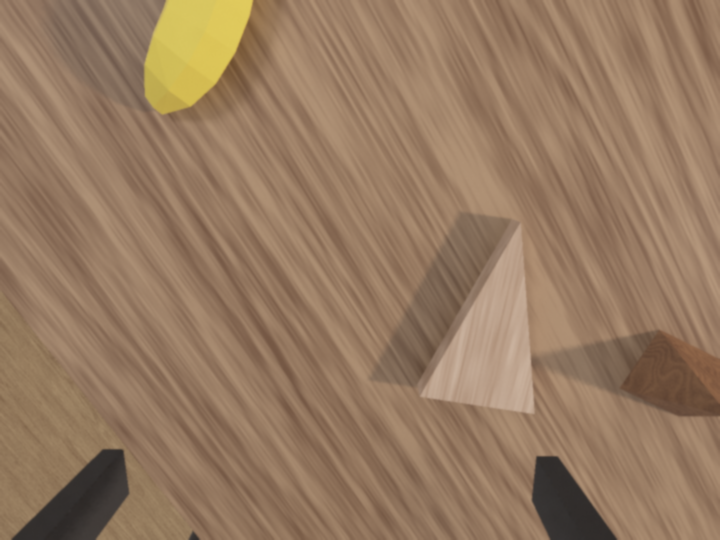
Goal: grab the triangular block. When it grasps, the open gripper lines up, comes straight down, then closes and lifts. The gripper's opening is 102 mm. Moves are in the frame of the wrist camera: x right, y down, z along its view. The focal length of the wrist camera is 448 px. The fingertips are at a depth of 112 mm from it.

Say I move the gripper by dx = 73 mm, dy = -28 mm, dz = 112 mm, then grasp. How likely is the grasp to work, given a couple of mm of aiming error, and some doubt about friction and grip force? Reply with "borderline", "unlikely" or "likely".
unlikely
